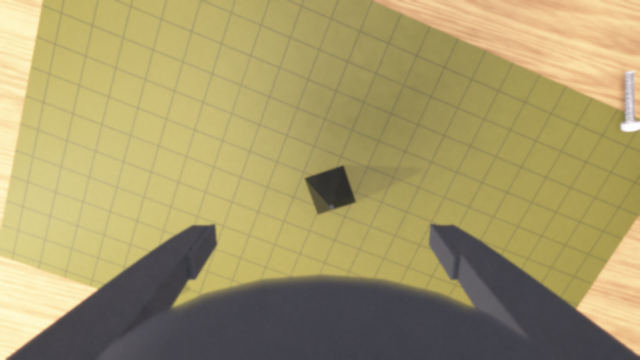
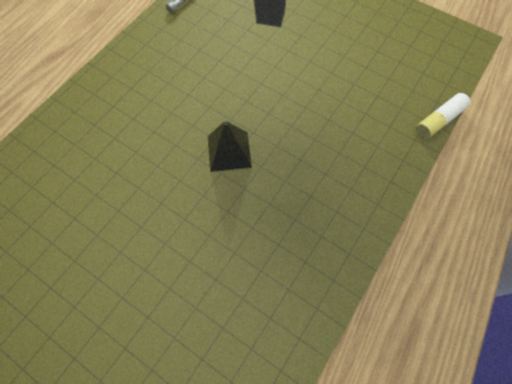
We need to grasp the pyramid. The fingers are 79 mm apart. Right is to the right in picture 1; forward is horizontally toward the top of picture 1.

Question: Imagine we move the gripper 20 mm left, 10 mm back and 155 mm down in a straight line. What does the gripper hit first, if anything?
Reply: Nothing
